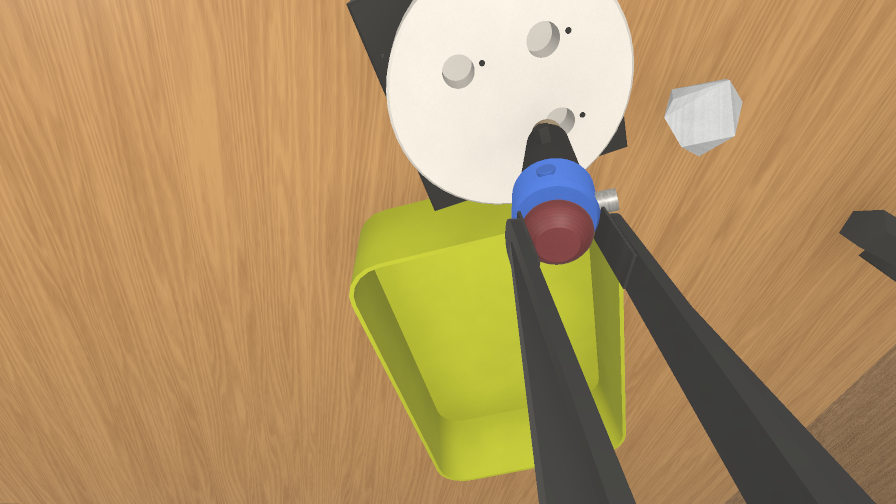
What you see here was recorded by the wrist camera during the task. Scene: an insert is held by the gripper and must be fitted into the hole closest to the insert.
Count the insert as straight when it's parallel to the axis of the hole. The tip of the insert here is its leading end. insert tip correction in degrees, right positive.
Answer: -11

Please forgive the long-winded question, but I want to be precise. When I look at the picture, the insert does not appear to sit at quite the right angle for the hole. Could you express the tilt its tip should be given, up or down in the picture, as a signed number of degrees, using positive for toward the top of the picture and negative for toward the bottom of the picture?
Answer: -3°

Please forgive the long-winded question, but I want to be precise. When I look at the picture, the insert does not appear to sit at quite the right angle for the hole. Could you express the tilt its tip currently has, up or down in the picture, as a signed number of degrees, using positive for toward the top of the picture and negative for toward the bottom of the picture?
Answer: +3°

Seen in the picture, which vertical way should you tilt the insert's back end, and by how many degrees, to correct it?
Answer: Up, 3°

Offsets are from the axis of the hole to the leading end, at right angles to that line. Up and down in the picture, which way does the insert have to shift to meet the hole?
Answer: Up

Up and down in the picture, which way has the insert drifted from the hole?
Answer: Down

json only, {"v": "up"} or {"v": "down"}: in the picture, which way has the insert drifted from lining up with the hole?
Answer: {"v": "down"}

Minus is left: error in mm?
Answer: -6.0 mm

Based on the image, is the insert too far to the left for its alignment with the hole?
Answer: Yes
